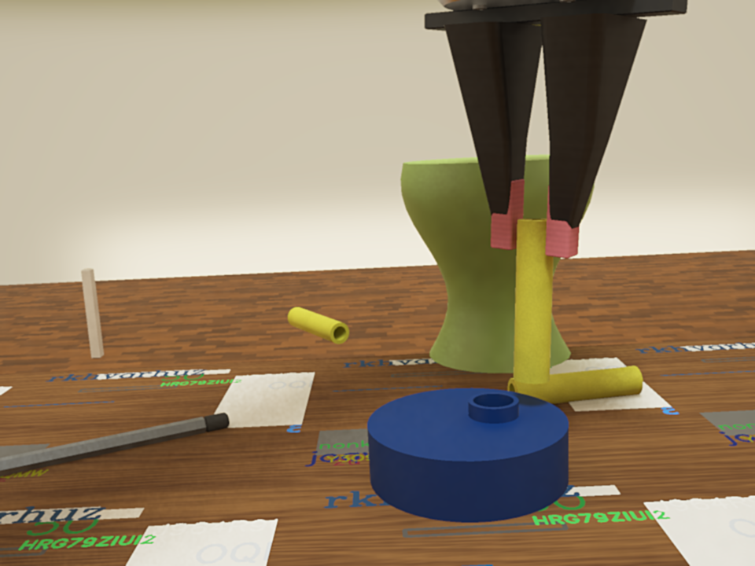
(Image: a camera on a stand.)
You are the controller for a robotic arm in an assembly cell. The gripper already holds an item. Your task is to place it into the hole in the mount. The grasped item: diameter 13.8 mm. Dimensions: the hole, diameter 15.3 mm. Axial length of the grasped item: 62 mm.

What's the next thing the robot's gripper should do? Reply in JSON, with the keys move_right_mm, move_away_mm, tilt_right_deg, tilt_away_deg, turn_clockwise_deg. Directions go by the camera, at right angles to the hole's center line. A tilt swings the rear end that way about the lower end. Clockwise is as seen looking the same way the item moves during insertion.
{"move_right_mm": -14.5, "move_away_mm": -12.3, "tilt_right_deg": -2, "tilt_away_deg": -4, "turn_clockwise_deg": 0}
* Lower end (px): [531, 379]
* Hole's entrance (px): [493, 400]
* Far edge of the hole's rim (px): [493, 393]
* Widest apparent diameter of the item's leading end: 36 px
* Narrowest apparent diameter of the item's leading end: 9 px
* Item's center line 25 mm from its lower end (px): [533, 315]
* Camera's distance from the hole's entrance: 29.5 cm
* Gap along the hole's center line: 4.4 mm
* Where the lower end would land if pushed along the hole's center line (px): [531, 390]
